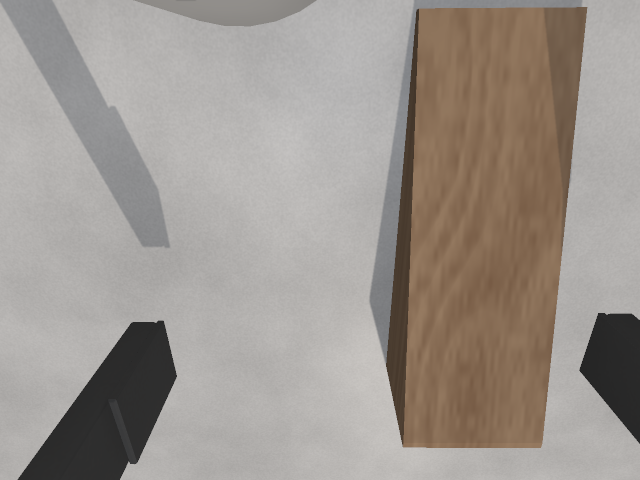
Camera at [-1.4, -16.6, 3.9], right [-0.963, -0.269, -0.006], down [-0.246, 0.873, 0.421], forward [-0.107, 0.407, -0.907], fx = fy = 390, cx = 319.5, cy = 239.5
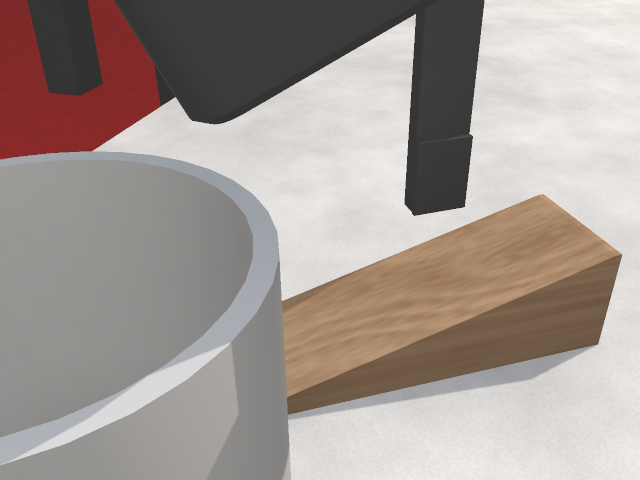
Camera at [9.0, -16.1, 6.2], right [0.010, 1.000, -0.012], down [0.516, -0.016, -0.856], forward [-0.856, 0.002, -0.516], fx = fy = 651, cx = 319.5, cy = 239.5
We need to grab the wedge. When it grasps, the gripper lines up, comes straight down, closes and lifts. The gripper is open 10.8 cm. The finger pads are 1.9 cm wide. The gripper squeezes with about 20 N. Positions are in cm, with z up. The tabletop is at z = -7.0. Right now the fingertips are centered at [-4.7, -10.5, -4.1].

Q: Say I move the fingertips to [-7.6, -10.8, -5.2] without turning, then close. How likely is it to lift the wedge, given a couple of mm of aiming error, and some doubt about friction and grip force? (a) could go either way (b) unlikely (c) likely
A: c

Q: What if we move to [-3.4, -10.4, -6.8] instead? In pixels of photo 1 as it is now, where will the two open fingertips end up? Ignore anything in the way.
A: [160, 285] and [497, 278]
